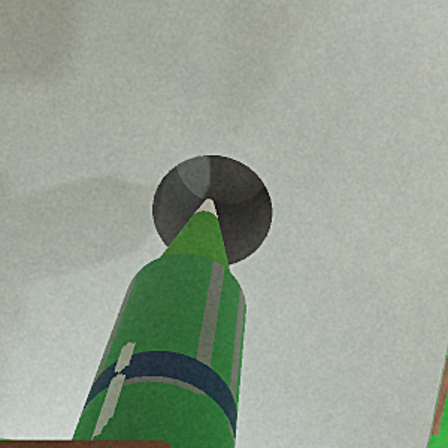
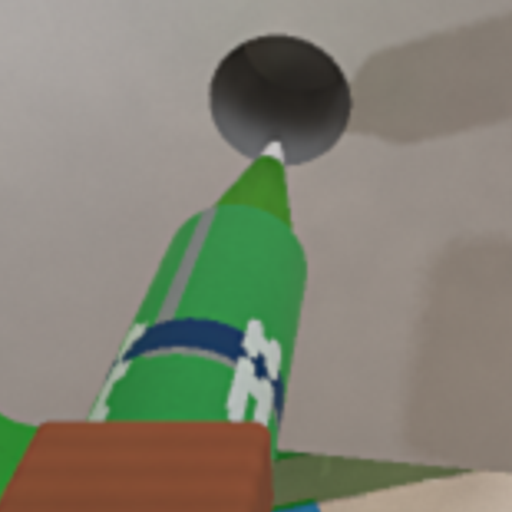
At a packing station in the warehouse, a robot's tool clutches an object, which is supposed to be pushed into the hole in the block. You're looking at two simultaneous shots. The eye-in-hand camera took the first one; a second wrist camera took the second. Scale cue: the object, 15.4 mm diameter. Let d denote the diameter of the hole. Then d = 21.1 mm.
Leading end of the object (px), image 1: (209, 203)
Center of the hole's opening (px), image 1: (212, 212)
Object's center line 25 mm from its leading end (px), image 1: (193, 274)
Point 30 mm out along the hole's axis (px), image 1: (194, 291)
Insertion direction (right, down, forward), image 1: [0.00, -0.28, 0.96]
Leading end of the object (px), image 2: (275, 146)
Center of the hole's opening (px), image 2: (280, 102)
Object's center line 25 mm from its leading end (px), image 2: (249, 229)
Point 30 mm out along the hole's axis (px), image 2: (249, 198)
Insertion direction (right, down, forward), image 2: [0.00, -0.35, 0.94]
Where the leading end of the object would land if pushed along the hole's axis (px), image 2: (280, 127)
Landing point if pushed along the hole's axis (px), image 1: (212, 189)
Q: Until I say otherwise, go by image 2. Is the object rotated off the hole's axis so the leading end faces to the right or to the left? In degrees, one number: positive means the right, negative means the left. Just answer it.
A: 0.5
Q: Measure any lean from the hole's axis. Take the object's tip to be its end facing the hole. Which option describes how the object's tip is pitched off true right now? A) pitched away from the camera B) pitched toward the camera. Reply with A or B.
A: A
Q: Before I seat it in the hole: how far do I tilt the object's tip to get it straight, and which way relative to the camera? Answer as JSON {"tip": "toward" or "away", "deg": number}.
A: {"tip": "toward", "deg": 1.9}
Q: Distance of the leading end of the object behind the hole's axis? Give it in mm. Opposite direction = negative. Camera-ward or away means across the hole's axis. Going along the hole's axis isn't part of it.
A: 4.0
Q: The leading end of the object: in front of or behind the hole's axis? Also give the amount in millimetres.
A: 4.0 mm behind
